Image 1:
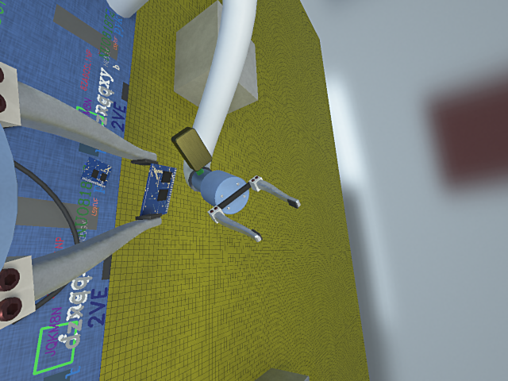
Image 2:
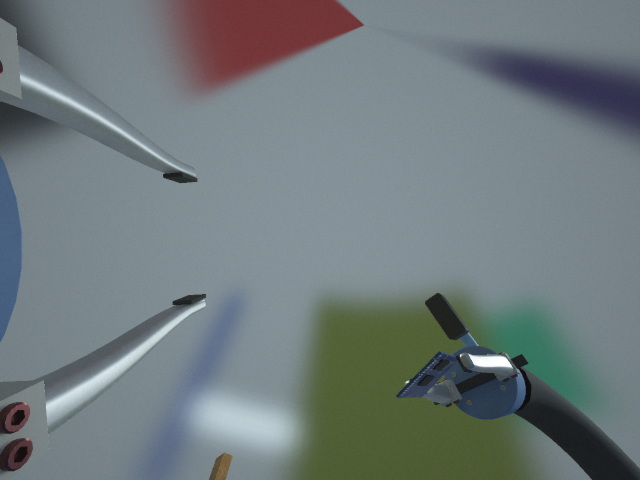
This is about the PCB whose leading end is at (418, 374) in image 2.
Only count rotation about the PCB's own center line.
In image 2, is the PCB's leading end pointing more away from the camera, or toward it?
Toward

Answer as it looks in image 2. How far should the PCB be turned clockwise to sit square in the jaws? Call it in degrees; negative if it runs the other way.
+16.9
